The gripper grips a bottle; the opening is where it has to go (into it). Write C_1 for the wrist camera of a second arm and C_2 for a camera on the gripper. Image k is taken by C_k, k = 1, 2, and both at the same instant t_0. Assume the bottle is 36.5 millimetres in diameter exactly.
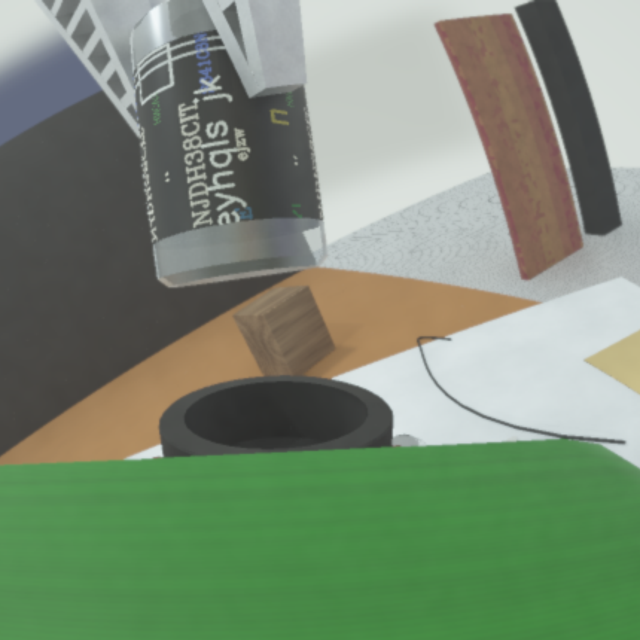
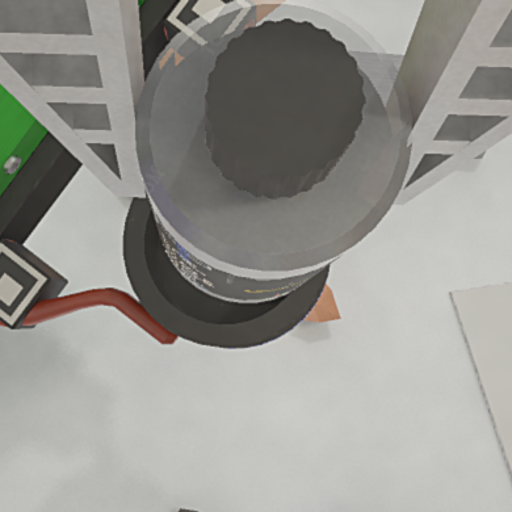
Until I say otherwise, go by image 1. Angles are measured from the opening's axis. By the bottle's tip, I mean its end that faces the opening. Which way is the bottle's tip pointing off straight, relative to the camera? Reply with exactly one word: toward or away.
toward
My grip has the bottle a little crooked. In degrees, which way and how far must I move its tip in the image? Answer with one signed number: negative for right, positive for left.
5°
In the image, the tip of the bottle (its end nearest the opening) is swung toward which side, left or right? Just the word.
right
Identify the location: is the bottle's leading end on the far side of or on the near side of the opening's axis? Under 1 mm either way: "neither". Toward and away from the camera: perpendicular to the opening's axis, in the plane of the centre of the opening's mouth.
Far side
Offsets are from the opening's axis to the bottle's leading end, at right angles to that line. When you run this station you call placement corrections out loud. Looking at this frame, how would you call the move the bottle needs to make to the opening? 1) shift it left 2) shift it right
2
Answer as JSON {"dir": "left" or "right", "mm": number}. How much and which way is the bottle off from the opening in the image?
{"dir": "left", "mm": 5.5}
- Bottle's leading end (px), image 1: [244, 275]
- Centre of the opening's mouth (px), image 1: [275, 409]
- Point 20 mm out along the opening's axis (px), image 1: [272, 319]
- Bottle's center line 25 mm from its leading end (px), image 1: [229, 164]
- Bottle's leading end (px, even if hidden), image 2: [246, 215]
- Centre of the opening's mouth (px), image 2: [225, 241]
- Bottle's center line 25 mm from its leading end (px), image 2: [255, 189]
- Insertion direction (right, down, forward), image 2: [0.16, 0.02, 0.99]
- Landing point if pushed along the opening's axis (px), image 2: [257, 237]
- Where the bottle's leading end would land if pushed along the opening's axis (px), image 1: [250, 401]
